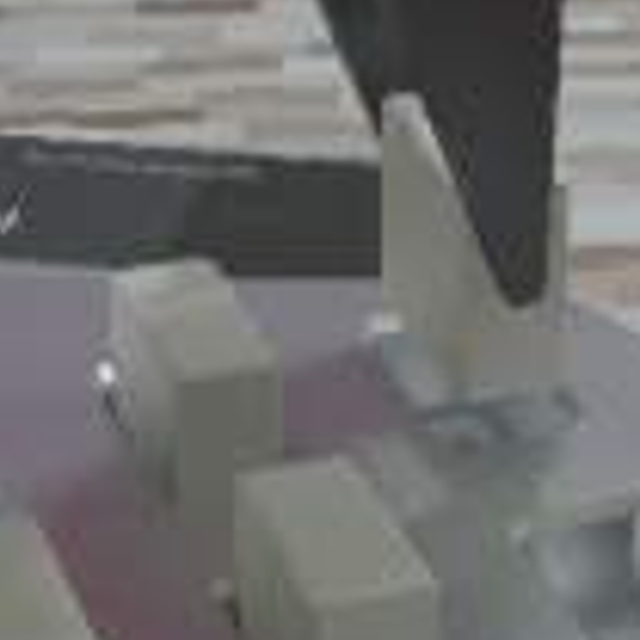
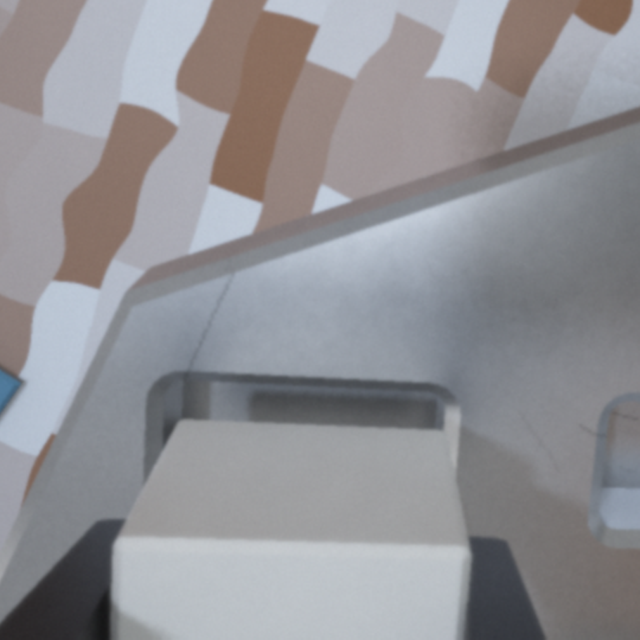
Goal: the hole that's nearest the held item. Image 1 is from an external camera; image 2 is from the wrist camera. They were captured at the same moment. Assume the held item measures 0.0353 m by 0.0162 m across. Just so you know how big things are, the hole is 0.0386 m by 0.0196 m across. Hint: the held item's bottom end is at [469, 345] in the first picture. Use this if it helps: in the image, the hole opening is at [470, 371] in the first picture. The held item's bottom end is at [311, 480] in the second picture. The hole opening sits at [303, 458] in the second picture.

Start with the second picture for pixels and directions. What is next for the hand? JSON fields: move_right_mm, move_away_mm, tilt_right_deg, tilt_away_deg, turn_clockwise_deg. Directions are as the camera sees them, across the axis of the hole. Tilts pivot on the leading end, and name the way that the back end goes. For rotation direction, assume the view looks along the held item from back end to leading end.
{"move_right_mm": -1.6, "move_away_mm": -0.6, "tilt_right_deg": 0, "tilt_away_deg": 0, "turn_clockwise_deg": 0}
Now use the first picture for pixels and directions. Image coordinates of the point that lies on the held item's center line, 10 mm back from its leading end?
[470, 286]
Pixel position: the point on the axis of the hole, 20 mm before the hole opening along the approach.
[471, 253]
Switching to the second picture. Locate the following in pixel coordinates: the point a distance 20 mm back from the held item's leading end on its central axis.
[301, 552]
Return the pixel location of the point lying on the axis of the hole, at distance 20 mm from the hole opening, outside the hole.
[291, 524]
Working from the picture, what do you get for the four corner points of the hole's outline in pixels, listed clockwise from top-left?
[161, 383], [447, 397], [436, 529], [156, 520]
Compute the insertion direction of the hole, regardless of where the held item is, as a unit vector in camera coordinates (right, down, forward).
[-0.11, -0.17, 0.98]
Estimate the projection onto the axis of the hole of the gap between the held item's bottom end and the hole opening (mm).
5.5
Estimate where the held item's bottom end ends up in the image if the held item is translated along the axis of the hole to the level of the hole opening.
[313, 464]
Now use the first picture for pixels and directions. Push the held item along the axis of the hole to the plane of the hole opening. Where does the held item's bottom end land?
[469, 377]
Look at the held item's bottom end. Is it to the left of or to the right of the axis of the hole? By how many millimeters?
0.1 mm left
